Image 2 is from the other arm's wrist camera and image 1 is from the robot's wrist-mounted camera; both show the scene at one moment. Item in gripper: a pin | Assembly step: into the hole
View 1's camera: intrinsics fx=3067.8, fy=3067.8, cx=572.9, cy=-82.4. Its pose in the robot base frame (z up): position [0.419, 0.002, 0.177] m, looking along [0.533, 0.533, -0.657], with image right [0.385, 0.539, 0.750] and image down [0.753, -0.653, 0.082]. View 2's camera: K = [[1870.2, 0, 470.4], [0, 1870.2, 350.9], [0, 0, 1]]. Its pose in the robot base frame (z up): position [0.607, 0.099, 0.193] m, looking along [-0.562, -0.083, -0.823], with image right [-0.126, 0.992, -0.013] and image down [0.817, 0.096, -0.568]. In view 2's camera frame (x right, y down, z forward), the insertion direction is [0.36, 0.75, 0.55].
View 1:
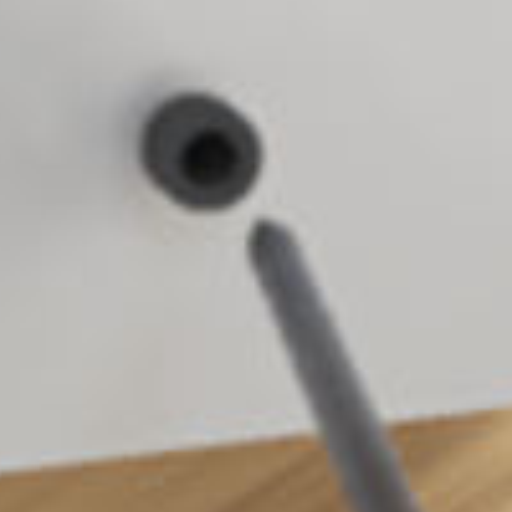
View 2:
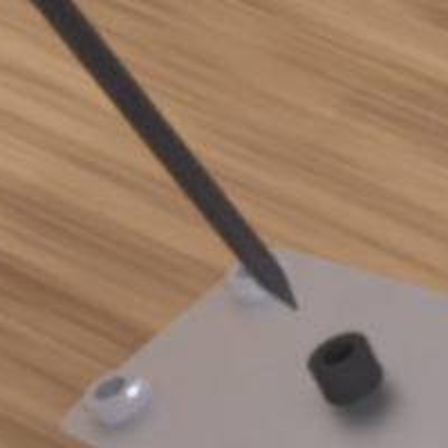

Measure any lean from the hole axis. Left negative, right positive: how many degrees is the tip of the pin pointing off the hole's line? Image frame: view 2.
9°

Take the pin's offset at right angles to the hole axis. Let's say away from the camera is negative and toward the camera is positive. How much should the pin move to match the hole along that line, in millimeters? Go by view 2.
-1.6 mm

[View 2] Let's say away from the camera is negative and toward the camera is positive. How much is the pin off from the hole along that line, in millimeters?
+1.6 mm

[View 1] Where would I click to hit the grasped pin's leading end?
[259, 219]

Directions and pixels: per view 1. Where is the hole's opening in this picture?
[209, 159]

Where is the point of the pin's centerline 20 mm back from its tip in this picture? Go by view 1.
[323, 365]

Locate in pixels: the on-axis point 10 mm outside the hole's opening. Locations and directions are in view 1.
[256, 197]

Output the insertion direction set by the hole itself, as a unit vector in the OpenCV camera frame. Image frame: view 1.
[-0.35, -0.13, 0.93]

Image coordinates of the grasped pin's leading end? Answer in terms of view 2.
[296, 309]

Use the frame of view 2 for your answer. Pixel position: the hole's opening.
[337, 353]

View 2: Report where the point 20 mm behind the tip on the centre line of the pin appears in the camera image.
[163, 141]

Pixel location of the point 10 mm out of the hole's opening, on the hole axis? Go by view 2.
[292, 268]

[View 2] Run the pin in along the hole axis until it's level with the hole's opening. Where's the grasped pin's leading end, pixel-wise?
[328, 368]

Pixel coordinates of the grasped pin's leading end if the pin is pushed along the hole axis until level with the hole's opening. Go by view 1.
[226, 192]

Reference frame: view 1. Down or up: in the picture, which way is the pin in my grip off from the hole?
down

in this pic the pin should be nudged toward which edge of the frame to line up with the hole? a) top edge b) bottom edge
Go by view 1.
a

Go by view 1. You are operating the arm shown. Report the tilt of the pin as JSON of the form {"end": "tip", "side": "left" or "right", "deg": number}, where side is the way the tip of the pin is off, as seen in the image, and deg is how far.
{"end": "tip", "side": "right", "deg": 6}

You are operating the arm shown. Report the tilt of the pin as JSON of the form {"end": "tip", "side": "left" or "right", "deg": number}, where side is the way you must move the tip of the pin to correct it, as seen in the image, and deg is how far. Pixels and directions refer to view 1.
{"end": "tip", "side": "left", "deg": 6}
